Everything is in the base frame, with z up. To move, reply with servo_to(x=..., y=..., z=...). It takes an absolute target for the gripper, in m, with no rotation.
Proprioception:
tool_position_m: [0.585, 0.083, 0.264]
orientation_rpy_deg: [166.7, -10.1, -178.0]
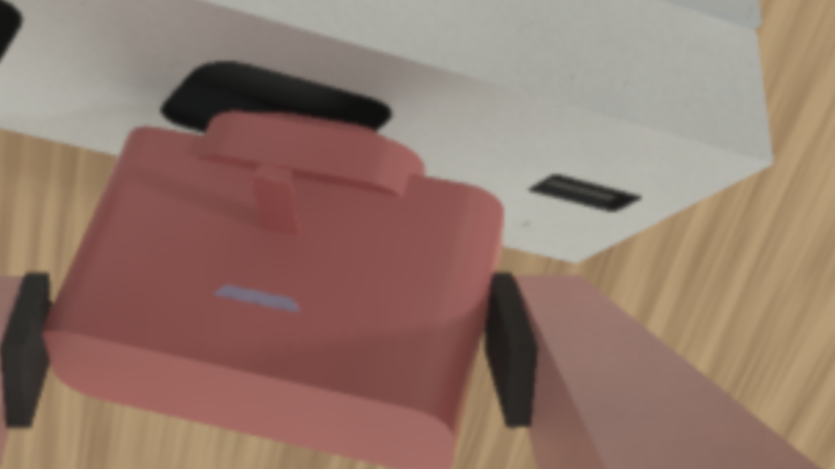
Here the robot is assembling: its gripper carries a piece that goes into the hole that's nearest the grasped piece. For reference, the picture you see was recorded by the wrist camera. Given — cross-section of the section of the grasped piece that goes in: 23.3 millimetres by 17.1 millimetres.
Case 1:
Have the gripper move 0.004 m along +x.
servo_to(x=0.589, y=0.083, z=0.264)
